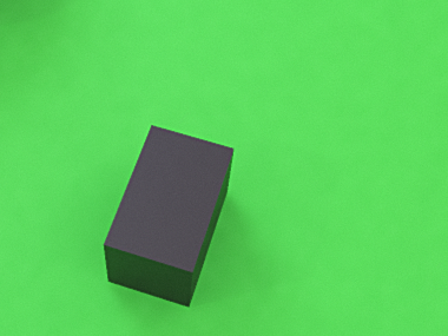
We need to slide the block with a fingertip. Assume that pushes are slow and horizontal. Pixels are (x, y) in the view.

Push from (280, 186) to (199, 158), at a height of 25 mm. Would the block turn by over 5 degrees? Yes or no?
Yes
